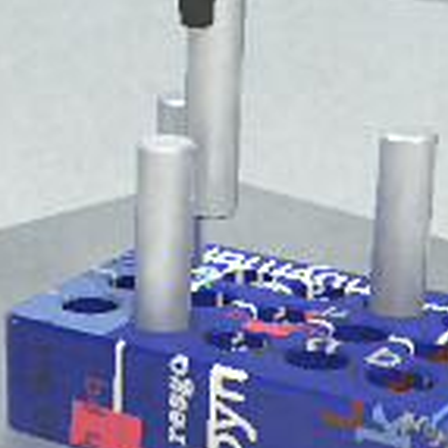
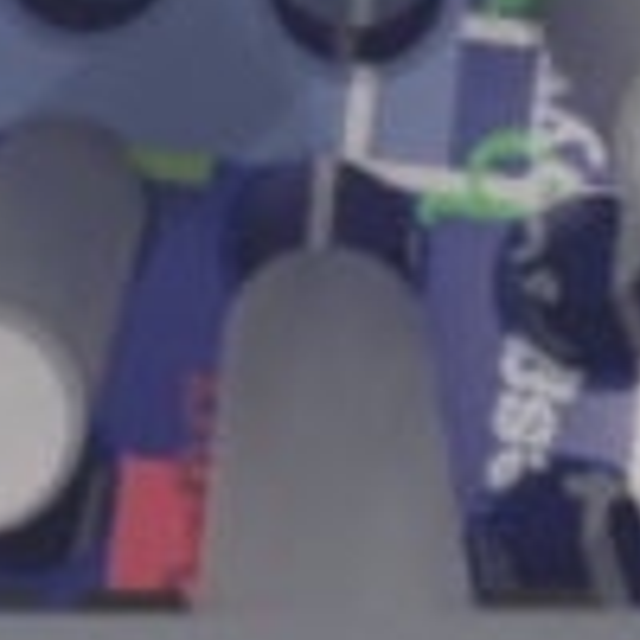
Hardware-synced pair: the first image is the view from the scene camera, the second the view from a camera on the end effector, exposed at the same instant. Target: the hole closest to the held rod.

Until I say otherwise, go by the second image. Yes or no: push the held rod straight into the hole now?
Yes. It's lined up and straight, so push it straight in.
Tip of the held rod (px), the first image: [209, 212]
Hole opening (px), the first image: [206, 296]
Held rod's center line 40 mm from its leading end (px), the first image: [215, 49]
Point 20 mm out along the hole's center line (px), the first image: [209, 218]
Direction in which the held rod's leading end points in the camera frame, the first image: [-0.01, 0.93, 0.37]
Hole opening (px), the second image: [325, 252]
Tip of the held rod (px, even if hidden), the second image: [326, 343]
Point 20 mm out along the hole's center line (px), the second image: [325, 336]
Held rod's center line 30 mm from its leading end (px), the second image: [331, 524]
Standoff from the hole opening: 21.6 mm
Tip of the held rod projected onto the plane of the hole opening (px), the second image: [325, 252]
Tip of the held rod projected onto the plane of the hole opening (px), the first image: [206, 296]
